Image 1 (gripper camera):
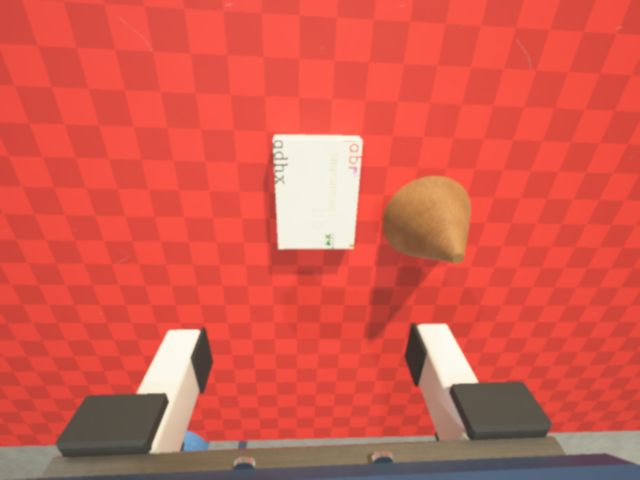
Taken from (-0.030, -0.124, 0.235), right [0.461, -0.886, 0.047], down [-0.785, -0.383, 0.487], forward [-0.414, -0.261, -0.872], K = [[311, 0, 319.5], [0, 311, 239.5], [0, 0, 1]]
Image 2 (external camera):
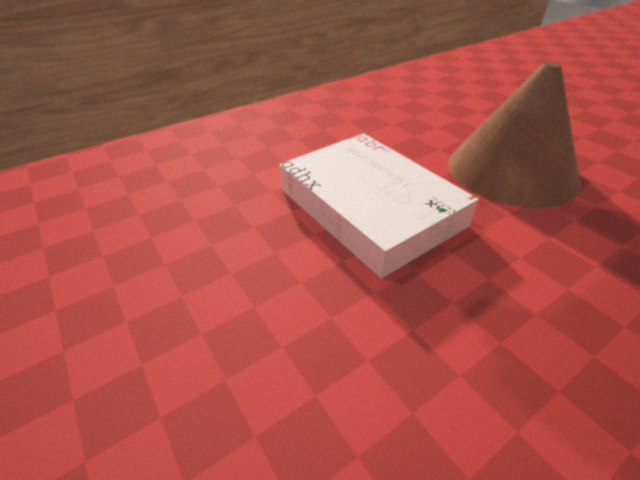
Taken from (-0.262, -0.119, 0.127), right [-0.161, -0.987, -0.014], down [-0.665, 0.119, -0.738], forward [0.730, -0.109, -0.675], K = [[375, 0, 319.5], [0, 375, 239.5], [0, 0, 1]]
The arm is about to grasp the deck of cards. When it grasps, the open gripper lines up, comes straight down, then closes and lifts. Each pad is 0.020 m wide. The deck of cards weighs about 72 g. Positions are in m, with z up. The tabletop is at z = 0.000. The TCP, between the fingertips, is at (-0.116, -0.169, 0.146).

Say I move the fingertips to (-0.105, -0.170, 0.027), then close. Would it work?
No.
